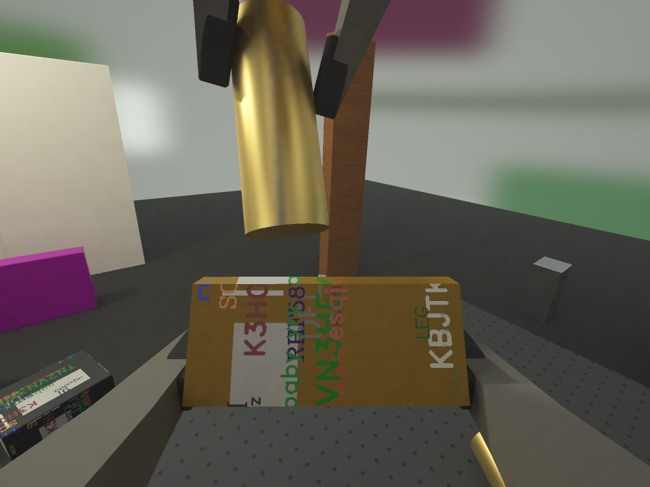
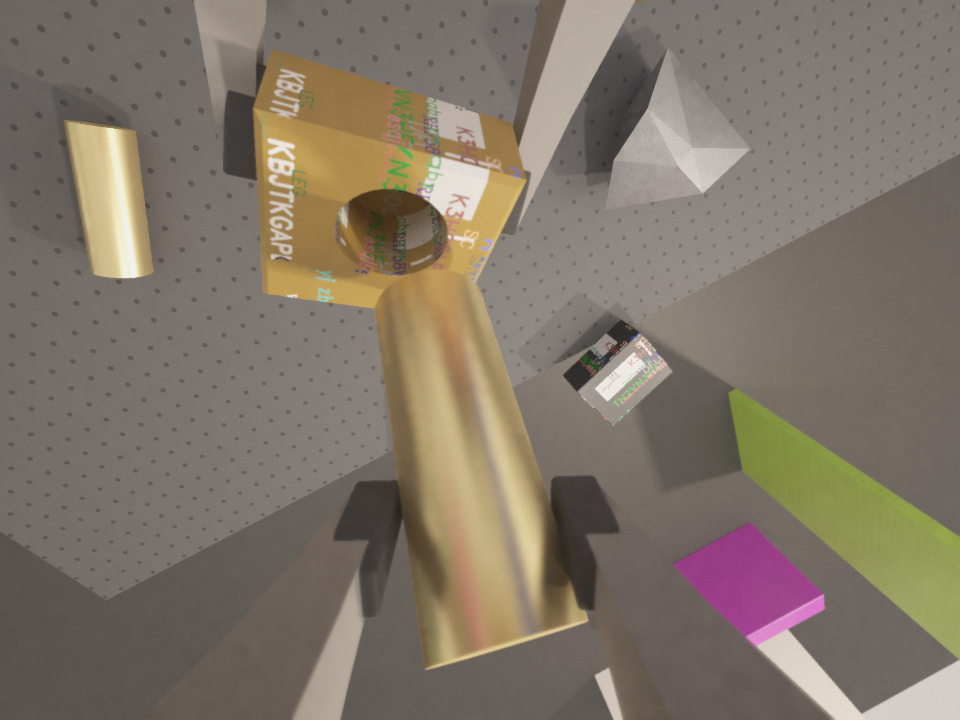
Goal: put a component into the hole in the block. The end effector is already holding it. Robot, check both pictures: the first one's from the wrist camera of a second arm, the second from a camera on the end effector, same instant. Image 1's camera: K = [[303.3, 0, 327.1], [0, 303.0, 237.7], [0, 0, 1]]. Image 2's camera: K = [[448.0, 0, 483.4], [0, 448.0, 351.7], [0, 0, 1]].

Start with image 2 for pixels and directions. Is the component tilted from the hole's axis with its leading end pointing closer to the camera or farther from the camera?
farther

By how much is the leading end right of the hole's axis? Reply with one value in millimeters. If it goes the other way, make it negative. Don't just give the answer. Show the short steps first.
Leading end at [429, 309], hole at [392, 236]
Gap along the axis ≈ 16.7 mm
Pushed straight in, it lands at [426, 261]
Its miss has a component of 33.4 px right
Scale that way ≈ 3.83 px/mm
Offset = 33.4 / 3.83 = 8.7 mm
Answer: 8.7

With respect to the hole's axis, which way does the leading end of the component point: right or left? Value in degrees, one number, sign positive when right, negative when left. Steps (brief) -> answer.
Leading end at [429, 309]
50 mm back along its center line: [474, 503]
If it were straight, that would be at [440, 511]
The difference has a component of 33.6 px right
At about 5.2 px/mm, that's 33.6 / 5.2 = 6.5 mm
Its tail end leans asin(6.5 / 50) = 7° that way, so its leading end points left
Answer: -7

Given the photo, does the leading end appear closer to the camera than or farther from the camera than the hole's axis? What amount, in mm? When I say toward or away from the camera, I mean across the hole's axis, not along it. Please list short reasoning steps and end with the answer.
Image 2: leading end at [429, 309], hole at [392, 236]
Image 1: leading end at [288, 232], hole at [319, 282]
Let g be the gap along the axis, d the offset away from image 2's camera, and s the offset to the right in image 2
s ≈ 8.7 mm
In image 2 it looks 17.4 mm out along the axis: 0.67 g + 0.74 d - 0.04 s = 17.4
In image 1 it looks 16.3 mm out along the axis: 1.0 g - 0.06 d + 0.01 s = 16.3
Solving: g = 16.7 mm, d = 8.8 mm
Answer: 8.8 mm farther
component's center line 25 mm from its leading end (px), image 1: [280, 159]
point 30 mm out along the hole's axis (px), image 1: [319, 186]
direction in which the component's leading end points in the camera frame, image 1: [0.12, 0.98, -0.13]
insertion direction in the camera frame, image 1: [0.00, 0.98, -0.20]
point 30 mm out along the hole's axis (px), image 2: [392, 331]
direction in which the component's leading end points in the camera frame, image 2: [-0.24, -0.80, 0.55]
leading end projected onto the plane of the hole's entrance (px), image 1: [286, 283]

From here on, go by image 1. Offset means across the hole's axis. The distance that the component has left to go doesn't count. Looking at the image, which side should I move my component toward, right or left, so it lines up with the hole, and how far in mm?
Right, 10.0 mm
